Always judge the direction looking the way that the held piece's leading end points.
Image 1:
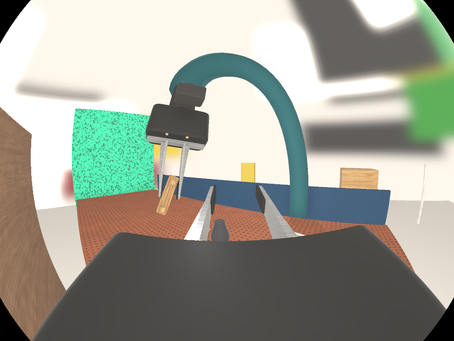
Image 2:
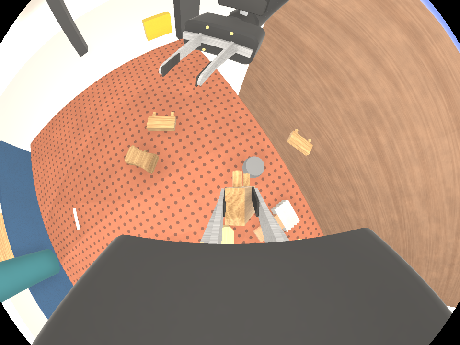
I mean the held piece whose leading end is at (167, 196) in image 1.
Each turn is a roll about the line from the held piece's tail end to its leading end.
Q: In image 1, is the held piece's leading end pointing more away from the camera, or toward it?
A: toward
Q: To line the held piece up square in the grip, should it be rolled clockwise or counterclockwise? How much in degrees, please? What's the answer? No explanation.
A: clockwise, 15.3 degrees
